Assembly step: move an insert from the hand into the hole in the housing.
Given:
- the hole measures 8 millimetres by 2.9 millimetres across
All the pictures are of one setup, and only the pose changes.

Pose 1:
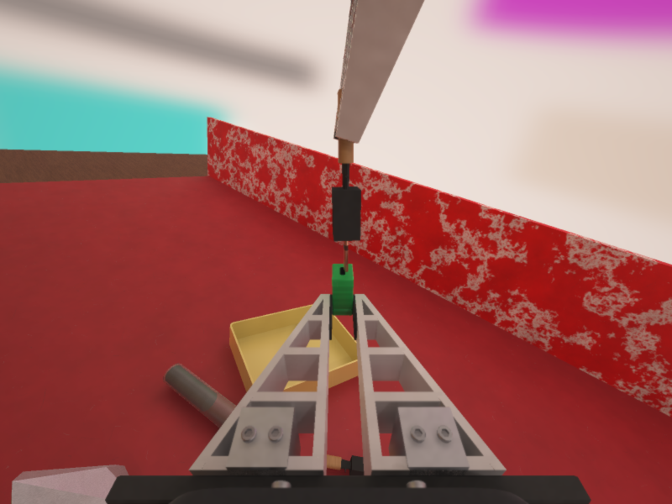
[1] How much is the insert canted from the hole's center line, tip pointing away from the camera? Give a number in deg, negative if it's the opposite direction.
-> -8
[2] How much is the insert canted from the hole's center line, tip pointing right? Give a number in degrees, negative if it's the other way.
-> 1
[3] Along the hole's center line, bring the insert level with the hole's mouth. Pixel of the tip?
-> (345, 272)
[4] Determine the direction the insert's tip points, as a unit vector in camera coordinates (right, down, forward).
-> [0.01, 0.95, 0.33]

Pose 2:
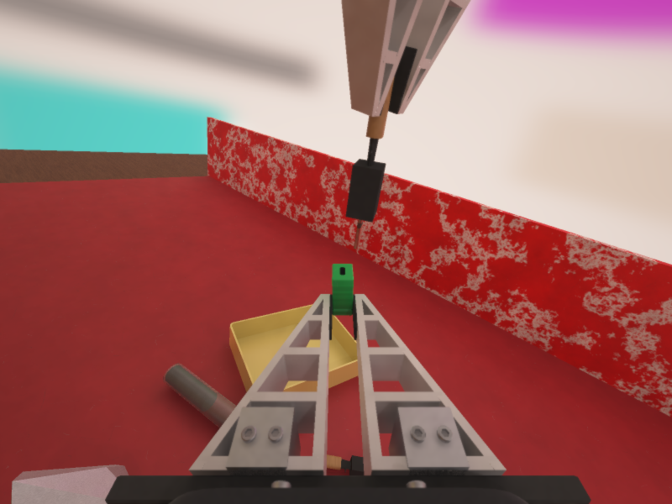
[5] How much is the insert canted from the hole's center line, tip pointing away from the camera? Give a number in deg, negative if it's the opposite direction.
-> 2
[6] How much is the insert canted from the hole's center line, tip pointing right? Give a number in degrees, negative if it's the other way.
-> -6
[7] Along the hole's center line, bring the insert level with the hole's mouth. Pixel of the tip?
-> (355, 268)
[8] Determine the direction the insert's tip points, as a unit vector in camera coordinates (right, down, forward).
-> [-0.11, 0.86, 0.50]
